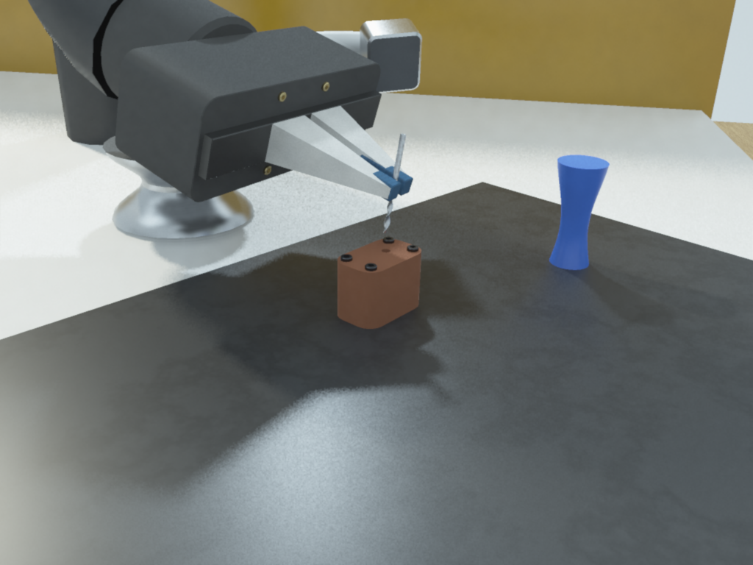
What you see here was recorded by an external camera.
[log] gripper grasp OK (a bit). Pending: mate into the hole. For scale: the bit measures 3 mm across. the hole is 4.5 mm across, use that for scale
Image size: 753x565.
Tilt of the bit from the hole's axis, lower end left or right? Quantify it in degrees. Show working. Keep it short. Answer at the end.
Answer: Lower end at (385, 232)
30 mm back along its center line: (396, 173)
If it were straight, that would be at (386, 174)
The difference has a component of 9.4 px right
At about 2.07 px/mm, that's 9.4 / 2.07 = 4.5 mm
Its tail end leans asin(4.5 / 30) = 9° that way, so its lower end points left
Answer: left, 9°
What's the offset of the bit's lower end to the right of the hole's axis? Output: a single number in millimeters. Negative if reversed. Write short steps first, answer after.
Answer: Lower end at (385, 232), hole at (385, 250)
Gap along the axis ≈ 8.6 mm
Pushed straight in, it lands at (384, 248)
Its miss has a component of 1.4 px left
Scale that way ≈ 2.0 px/mm
Offset = 1.4 / 2.0 = 0.7 mm
Answer: -0.7
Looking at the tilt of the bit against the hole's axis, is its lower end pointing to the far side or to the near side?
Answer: near side
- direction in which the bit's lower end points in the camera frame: [-0.18, 0.96, 0.21]
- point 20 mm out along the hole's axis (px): (387, 212)
